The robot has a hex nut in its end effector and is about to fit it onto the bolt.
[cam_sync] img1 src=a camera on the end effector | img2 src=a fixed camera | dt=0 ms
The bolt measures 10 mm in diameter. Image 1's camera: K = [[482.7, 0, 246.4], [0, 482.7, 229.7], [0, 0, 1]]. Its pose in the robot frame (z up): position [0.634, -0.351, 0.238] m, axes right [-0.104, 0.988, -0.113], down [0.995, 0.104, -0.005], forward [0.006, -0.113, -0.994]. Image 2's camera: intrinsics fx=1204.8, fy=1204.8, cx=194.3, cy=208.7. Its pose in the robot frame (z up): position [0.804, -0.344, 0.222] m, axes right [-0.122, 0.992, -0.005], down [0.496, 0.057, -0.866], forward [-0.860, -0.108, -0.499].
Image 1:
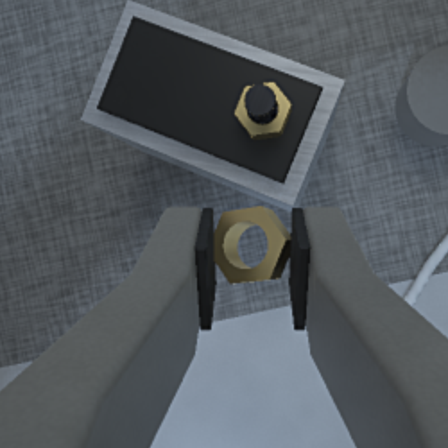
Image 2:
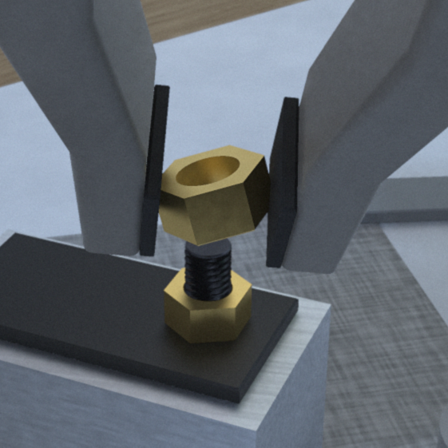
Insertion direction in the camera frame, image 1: [0.11, 0.01, 0.99]
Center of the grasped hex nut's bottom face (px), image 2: (220,217)
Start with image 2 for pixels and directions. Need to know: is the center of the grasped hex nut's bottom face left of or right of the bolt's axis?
Right
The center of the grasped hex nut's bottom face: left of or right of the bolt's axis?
Right
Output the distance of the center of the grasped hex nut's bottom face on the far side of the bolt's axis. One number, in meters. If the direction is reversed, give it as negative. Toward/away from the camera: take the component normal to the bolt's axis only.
-0.0434
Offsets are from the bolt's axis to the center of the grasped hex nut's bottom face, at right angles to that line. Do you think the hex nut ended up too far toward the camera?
Yes
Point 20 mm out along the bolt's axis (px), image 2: (208,156)
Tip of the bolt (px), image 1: (259,99)
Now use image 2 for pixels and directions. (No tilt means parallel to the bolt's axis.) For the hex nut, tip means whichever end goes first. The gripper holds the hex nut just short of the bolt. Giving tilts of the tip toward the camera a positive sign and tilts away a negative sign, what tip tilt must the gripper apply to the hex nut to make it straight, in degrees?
-4°
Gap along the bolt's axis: 0.0315 m
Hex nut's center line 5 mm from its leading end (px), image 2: (212,190)
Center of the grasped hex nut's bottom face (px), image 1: (258,246)
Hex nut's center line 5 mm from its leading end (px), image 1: (250,245)
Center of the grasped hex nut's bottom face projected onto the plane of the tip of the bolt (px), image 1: (267,243)
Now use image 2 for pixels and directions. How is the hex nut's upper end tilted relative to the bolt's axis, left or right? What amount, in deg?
14 deg left
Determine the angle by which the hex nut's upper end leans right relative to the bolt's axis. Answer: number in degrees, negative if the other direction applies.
-14
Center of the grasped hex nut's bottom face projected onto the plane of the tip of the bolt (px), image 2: (219,375)
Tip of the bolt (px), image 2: (208,243)
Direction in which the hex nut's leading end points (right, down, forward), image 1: [0.35, 0.08, 0.93]
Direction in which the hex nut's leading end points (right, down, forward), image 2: [0.24, 0.88, 0.41]
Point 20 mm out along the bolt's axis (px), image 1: (253,78)
